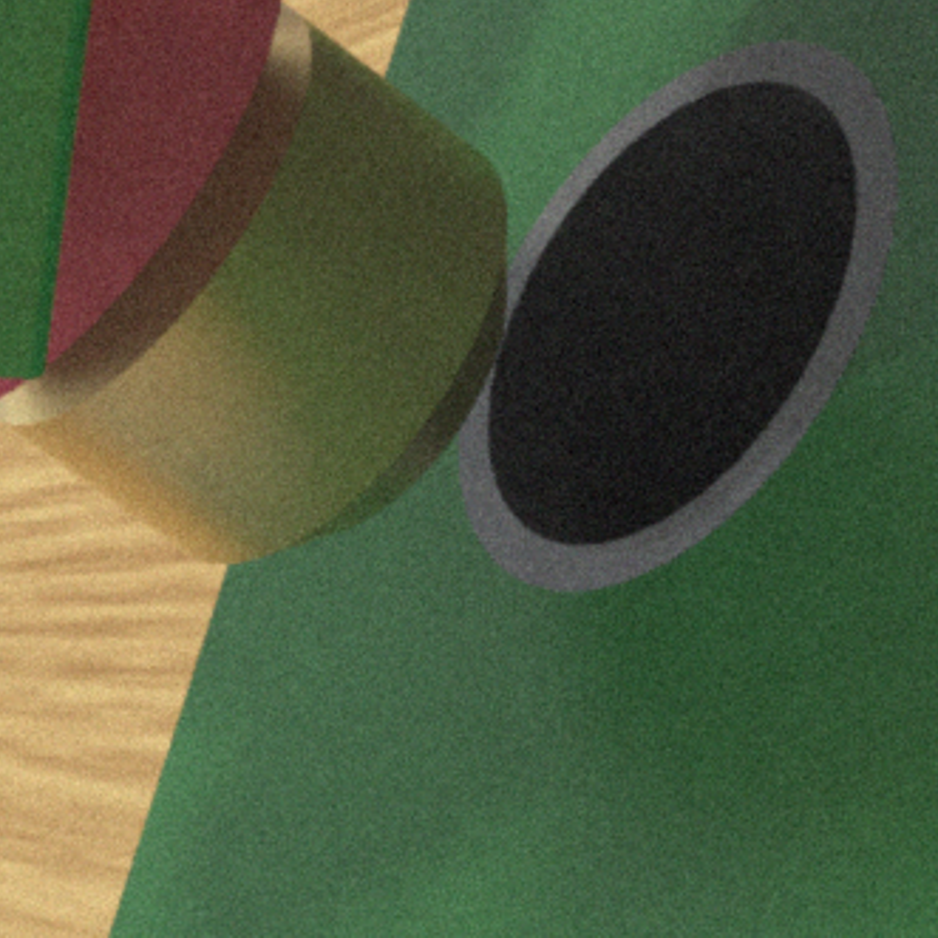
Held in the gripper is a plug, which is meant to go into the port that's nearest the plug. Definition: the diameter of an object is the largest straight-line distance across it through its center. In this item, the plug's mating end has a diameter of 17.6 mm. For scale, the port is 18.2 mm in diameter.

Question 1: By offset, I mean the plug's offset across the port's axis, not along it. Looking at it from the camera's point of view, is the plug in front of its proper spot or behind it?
behind
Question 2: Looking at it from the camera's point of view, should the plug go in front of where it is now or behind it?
front
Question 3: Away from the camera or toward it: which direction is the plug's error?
Away from the camera.
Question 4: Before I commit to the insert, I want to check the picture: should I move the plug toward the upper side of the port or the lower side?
Move it toward the upper side in the picture.
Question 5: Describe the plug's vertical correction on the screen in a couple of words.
Move it up
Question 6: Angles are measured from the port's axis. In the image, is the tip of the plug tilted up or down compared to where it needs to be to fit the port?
down
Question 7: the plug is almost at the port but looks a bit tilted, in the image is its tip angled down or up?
its tip is angled down.
